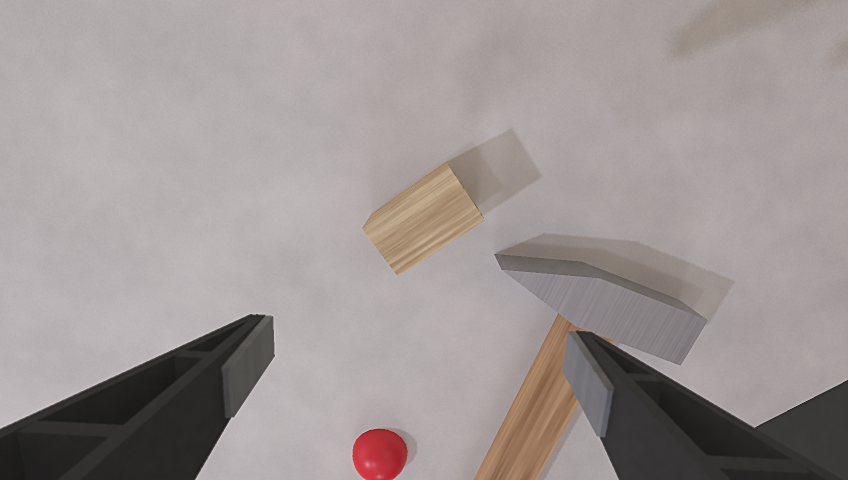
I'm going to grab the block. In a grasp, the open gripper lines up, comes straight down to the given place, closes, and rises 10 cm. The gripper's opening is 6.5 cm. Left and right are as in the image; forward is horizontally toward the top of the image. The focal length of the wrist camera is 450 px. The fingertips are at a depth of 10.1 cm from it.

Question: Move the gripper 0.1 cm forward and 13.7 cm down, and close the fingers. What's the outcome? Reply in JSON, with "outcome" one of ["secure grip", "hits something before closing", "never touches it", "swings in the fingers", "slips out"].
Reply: {"outcome": "secure grip"}

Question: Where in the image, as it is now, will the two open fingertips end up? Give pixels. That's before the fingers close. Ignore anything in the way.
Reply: (362, 212) and (487, 218)

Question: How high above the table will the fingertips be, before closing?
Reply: 2.3 cm

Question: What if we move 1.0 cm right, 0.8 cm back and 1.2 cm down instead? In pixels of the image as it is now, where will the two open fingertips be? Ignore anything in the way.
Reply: (330, 343) and (586, 357)

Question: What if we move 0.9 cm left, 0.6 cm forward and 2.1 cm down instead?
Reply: (265, 279) and (509, 292)

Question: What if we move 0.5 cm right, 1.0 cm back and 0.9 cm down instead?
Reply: (310, 354) and (570, 367)

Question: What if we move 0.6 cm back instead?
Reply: (276, 360) and (562, 374)

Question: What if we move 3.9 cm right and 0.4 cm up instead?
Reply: (449, 346) and (751, 362)

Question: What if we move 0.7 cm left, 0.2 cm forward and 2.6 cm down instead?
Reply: (280, 287) and (513, 299)

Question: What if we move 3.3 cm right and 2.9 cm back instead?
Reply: (422, 447) and (694, 461)
